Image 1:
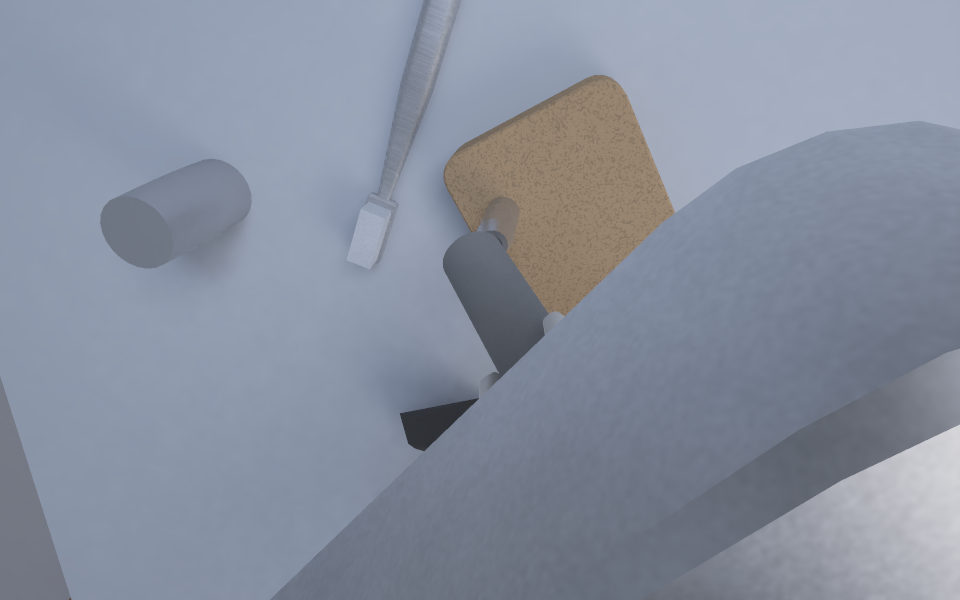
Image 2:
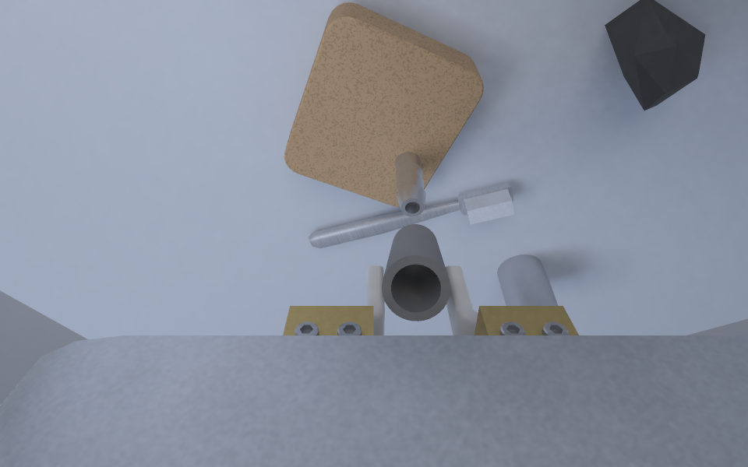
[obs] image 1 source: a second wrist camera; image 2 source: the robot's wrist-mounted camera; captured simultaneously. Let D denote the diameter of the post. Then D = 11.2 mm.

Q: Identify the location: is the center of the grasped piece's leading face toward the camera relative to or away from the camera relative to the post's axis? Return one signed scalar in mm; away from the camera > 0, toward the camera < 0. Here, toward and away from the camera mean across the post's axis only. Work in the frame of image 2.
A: 4.4
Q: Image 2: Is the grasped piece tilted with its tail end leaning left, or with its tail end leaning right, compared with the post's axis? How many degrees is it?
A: 1° left
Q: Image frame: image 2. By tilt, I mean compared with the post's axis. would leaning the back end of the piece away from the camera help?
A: yes
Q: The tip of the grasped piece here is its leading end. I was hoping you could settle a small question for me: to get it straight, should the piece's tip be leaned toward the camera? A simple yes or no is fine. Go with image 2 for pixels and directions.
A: Yes
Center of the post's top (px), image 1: (492, 245)
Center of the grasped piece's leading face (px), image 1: (471, 256)
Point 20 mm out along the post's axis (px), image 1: (483, 273)
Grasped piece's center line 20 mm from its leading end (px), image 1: (502, 307)
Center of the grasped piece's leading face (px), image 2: (414, 246)
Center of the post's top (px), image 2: (412, 207)
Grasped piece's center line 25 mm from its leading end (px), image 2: (415, 262)
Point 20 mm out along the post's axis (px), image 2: (416, 244)
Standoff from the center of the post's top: 16.2 mm
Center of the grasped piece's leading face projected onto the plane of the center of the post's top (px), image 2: (411, 216)
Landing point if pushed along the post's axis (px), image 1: (480, 235)
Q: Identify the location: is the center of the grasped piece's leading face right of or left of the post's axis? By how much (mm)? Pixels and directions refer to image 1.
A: 4.1 mm left
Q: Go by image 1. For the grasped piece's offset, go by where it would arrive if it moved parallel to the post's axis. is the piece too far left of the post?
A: yes
